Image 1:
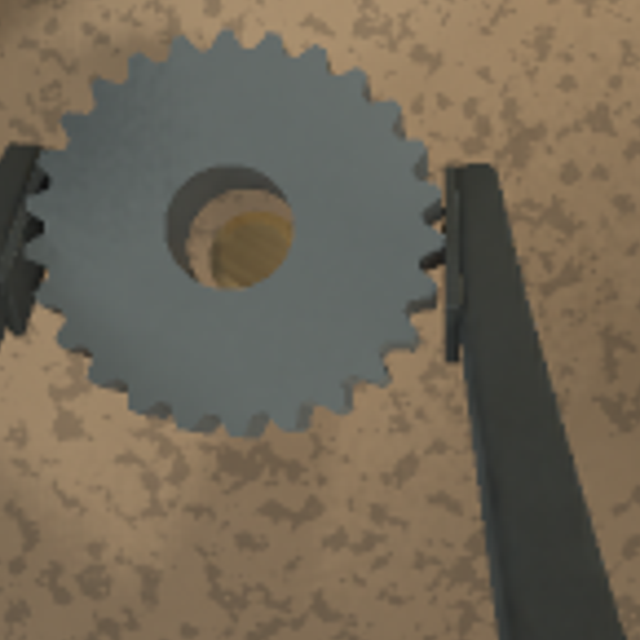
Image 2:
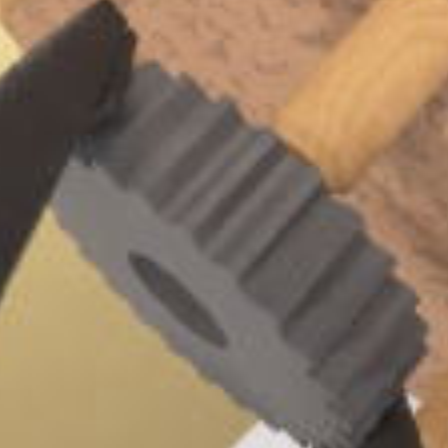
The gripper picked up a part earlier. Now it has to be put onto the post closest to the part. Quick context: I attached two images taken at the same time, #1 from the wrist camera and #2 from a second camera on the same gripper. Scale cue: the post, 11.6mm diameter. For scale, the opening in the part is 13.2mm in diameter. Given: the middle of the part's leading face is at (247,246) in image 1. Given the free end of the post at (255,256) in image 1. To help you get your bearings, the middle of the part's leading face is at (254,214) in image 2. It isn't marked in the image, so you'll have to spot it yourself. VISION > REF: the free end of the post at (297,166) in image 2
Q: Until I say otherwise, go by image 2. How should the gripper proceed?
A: It's lined up and straight, so push it straight on.
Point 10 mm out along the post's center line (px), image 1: (241,241)
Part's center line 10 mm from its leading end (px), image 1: (231,229)
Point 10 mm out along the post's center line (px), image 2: (236,235)
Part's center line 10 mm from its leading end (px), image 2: (189,286)
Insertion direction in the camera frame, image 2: [0.65, -0.62, 0.44]
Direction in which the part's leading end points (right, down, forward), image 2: [0.65, -0.62, 0.44]
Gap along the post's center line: 7.1 mm
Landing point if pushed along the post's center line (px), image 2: (296,165)
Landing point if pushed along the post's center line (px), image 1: (256,256)
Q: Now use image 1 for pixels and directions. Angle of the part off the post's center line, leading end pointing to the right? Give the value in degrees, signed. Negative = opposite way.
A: 0
